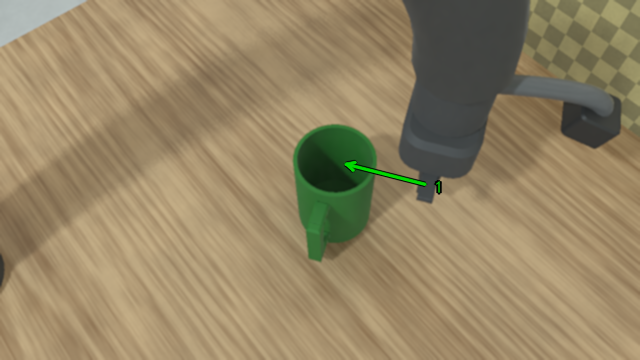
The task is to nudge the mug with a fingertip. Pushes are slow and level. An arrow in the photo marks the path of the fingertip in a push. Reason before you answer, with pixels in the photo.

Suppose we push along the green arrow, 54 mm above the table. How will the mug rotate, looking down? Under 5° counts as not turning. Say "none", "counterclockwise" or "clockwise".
Center of mass: (332, 195)
Path: (424, 184) to (346, 164)
Looking along the push, its line passes 29 mm right of the center of mass.
Pushing on the right turns it counterclockwise.
Answer: counterclockwise
